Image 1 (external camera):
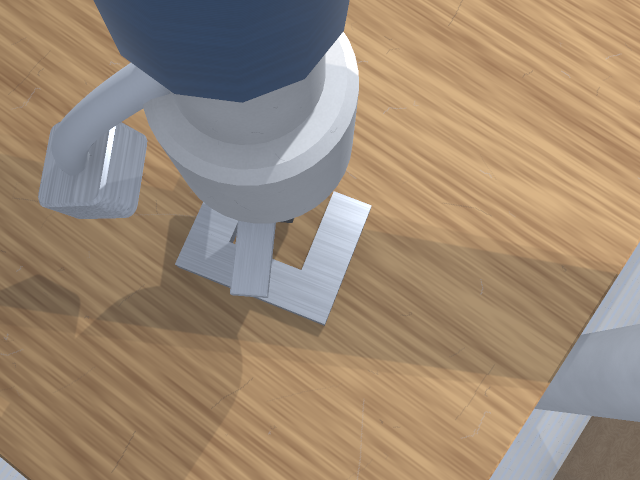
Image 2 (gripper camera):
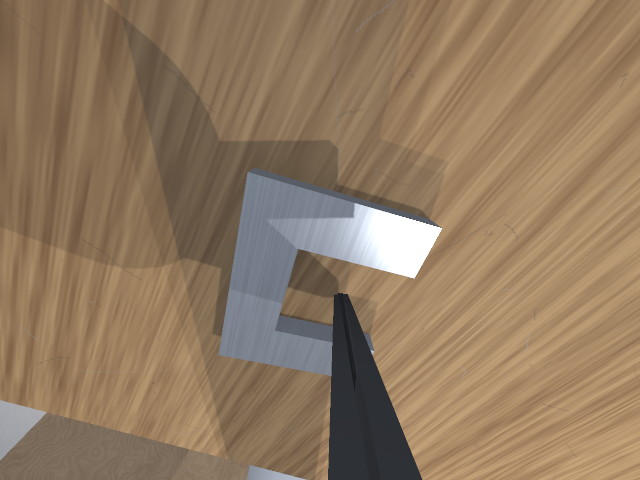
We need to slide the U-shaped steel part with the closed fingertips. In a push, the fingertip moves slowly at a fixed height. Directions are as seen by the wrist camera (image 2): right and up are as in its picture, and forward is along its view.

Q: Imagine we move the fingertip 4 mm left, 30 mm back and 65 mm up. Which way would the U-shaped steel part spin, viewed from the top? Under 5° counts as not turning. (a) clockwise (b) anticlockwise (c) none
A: b

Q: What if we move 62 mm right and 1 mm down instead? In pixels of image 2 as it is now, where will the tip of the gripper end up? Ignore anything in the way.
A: [471, 303]

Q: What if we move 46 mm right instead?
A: [437, 301]

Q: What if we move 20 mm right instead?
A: [382, 301]

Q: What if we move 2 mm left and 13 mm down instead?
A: [337, 327]
